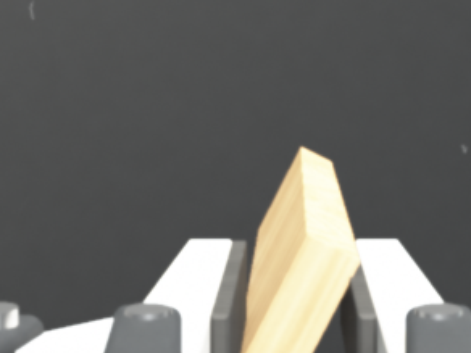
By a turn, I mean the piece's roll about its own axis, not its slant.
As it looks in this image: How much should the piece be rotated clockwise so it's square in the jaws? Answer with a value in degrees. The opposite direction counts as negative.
-27
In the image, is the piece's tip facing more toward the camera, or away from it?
away
